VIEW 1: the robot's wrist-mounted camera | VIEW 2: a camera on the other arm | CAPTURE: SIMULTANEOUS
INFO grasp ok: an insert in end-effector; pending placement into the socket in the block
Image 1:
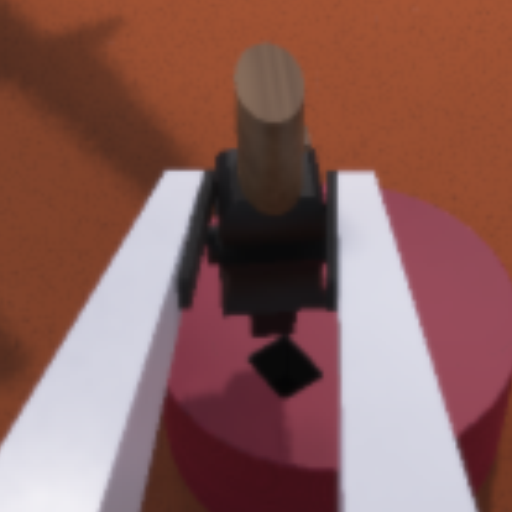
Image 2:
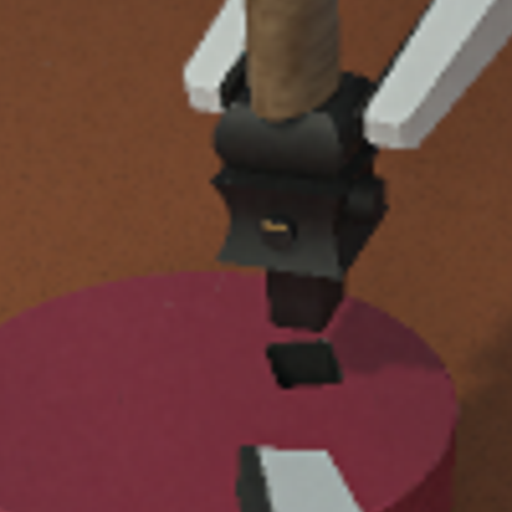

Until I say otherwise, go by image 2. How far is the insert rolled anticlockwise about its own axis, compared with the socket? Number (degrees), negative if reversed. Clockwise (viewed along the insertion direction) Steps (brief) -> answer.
Across its tip, its midline runs from (282, 307) to (334, 314)
Matched to the socket, that would run from (281, 314) to (334, 307)
So it's rolled about 30° clockwise
=> -30
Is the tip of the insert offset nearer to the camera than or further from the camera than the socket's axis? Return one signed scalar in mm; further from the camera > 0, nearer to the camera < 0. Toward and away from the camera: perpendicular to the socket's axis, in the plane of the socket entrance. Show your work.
Image 2: tip at (308, 311), socket at (304, 363)
Image 1: tip at (271, 314), socket at (284, 366)
Let g be the gap along the axis, d the offset away from image 2's camera, and s the offset to the right in image 2
s ≈ 0.6 mm
In image 2 it looks 8.0 mm out along the axis: 0.85 g + 0.52 d = 8.0
In image 1 it looks 10.4 mm out along the axis: 0.61 g - 0.73 d - 0.31 s = 10.4
Solving: g = 12.1 mm, d = -4.4 mm
=> -4.4
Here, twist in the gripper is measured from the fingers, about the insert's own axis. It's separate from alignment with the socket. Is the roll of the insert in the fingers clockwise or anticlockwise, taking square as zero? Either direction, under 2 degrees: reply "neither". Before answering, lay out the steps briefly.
Across its tip, its midline runs from (282, 307) to (334, 314)
Square in the fingers, that would run from (284, 305) to (332, 316)
So it's rolled about 8° anticlockwise
=> Anticlockwise
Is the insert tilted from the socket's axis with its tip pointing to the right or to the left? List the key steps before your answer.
Tip at (308, 311)
30 mm back along its center line: (299, 134)
If it were straight, that would be at (307, 132)
The difference has a component of 8.2 px to the left
At about 6.88 px/mm, that's 8.2 / 6.88 = 1.2 mm
Its top leans asin(1.2 / 30) = 2° that way, so its tip points to the right
=> Right
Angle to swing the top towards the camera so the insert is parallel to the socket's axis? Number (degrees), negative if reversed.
-1
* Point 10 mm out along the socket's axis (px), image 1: (283, 335)
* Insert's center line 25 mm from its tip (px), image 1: (270, 223)
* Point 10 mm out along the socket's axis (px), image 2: (304, 308)
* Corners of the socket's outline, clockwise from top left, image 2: (266, 345), (327, 339), (343, 381), (279, 387)
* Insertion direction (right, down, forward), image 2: [0.06, 0.81, 0.58]
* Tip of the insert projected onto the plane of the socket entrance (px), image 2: (308, 377)
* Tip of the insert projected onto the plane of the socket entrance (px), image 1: (273, 352)
